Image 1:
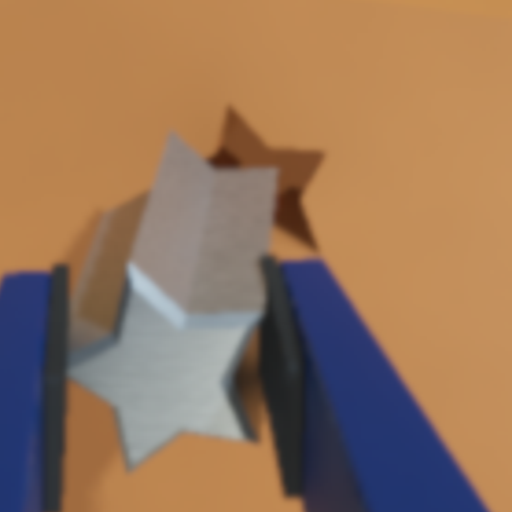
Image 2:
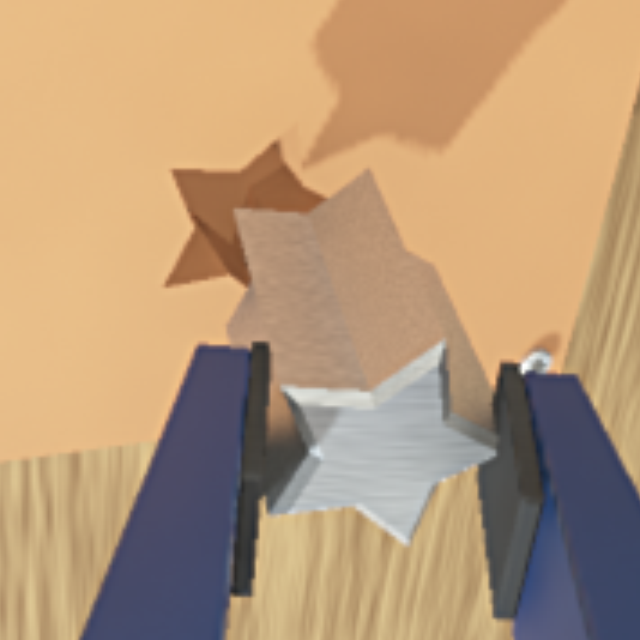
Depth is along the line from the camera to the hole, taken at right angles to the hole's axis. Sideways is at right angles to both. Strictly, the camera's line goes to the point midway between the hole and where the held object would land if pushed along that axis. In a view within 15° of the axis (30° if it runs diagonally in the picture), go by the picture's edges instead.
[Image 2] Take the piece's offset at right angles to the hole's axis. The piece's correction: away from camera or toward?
Toward the camera.
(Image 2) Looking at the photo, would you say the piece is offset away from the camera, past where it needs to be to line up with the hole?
Yes
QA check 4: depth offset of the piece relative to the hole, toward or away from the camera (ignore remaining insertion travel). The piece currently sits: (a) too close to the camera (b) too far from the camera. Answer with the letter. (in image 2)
b
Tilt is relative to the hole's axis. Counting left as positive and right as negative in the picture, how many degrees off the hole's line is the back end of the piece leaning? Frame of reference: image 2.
9°
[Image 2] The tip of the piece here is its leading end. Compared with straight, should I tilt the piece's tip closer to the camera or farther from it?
Closer to the camera.
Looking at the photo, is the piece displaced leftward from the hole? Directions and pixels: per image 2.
No
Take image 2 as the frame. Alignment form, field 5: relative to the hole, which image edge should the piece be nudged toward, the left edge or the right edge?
Left edge
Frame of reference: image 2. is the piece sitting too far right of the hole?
yes
